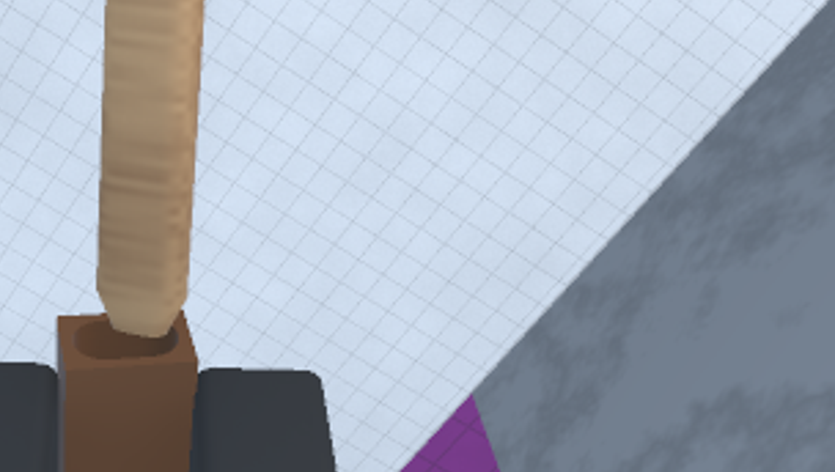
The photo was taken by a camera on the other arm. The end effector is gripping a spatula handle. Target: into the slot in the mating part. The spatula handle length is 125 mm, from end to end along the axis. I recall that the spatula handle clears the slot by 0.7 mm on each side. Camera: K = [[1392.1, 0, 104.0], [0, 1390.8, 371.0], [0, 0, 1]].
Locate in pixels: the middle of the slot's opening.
(125,338)
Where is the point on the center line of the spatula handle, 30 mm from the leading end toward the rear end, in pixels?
(153,34)
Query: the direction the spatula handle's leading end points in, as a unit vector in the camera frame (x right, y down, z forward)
[-0.03, 0.91, 0.40]
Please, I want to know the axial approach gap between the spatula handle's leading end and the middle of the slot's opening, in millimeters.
1 mm
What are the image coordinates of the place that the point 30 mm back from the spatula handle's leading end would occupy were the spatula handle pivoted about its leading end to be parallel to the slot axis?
(151,61)
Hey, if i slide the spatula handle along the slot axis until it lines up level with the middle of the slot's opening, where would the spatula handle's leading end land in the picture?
(139,337)
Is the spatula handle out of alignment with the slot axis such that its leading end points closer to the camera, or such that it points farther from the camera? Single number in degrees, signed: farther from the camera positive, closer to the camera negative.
-15
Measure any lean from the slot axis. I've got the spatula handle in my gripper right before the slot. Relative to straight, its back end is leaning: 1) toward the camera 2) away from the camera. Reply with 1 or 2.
2
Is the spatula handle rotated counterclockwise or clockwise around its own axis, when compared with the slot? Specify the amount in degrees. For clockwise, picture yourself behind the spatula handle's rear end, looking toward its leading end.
clockwise, 32°
